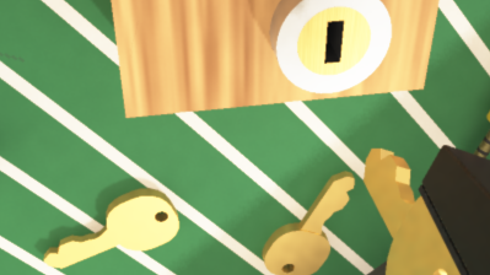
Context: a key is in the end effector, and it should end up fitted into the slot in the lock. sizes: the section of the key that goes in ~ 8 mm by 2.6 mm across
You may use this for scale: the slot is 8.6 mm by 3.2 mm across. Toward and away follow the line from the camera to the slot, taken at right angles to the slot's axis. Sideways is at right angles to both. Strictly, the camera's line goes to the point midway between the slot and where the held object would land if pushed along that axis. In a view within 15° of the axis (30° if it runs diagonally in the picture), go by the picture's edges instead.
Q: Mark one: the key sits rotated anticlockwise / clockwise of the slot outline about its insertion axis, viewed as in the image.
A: clockwise
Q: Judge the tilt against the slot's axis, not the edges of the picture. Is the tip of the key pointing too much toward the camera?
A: No
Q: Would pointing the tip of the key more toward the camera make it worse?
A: No
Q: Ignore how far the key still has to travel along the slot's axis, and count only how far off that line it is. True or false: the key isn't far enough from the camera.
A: False
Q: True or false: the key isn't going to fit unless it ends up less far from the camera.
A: True
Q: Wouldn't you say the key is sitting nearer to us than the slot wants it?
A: No
